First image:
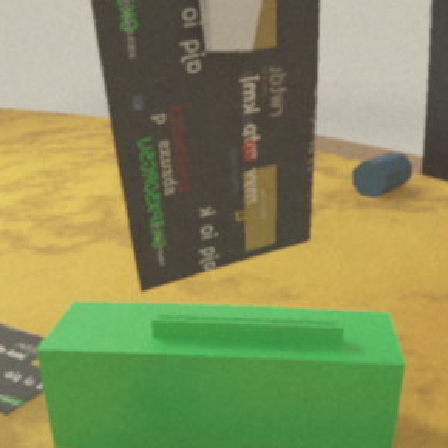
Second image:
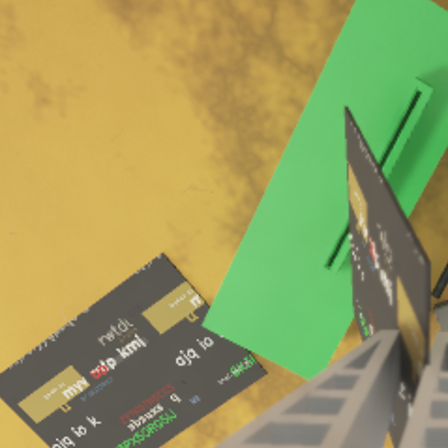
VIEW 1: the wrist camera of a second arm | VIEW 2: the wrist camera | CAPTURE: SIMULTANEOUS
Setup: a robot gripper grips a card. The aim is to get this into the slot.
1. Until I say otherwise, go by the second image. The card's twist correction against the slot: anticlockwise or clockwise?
The twist correction is clockwise.
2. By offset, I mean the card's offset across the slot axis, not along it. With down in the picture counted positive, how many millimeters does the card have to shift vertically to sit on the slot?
-5 mm
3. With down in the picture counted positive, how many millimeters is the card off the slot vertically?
5 mm
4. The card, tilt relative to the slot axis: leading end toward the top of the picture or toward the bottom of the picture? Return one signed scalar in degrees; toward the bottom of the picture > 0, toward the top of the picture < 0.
-10
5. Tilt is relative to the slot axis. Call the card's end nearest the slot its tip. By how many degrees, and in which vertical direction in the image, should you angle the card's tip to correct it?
10° down
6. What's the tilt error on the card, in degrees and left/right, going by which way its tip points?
18° left
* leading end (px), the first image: [228, 264]
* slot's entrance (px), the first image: [247, 319]
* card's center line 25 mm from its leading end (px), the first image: [224, 194]
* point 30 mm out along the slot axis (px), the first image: [248, 225]
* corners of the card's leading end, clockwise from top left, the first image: [144, 289], [304, 241], [305, 242], [145, 291]
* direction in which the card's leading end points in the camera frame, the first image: [0.05, 0.62, 0.78]
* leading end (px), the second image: [350, 215]
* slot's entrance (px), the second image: [372, 182]
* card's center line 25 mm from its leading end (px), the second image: [366, 257]
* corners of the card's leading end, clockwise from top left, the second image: [344, 111], [348, 111], [356, 305], [352, 306]
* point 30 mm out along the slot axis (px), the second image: [350, 205]
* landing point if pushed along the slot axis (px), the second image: [363, 201]
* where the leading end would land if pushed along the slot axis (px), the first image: [228, 319]
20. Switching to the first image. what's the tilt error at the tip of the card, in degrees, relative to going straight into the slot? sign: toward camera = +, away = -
-20°
